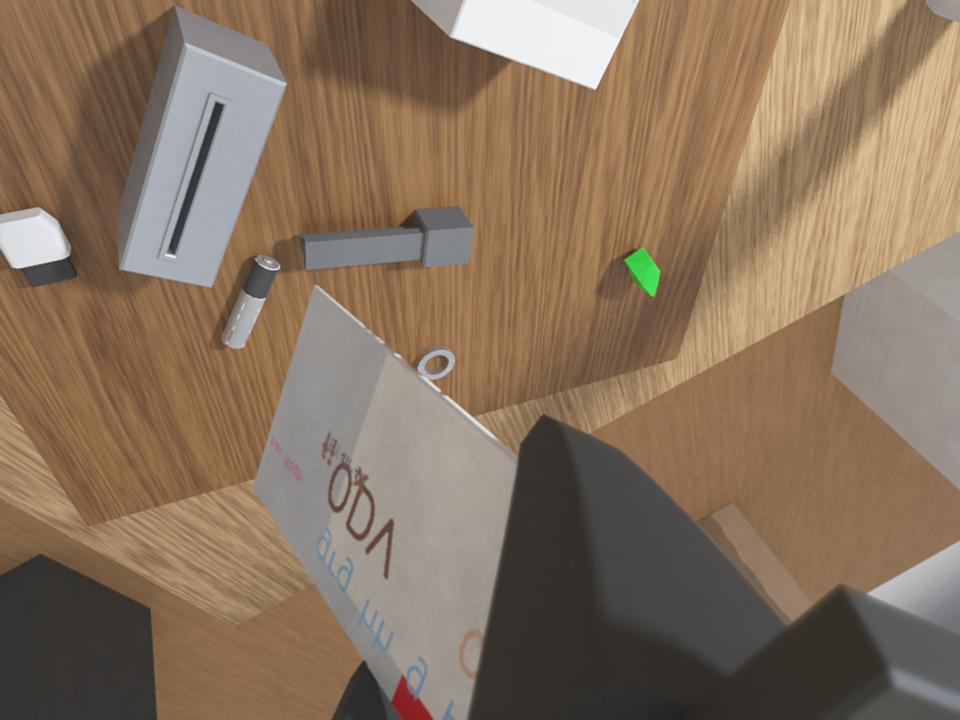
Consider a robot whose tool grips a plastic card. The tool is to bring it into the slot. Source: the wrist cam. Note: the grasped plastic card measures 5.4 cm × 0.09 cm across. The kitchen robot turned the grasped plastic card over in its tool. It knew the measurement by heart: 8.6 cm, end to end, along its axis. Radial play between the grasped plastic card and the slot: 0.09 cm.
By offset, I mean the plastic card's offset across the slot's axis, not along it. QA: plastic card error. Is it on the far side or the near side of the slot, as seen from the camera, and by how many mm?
Far side, 5.1 mm
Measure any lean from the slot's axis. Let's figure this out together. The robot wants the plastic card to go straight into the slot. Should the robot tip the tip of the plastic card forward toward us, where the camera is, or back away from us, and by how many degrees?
Forward toward us, 9.7 degrees.
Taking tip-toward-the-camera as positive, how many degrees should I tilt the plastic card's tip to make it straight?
9.7 degrees
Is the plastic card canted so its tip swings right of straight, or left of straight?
Left
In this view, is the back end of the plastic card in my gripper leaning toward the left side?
No
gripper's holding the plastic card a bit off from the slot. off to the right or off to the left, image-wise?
to the right
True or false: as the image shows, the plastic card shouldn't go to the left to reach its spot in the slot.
False
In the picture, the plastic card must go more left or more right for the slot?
More left
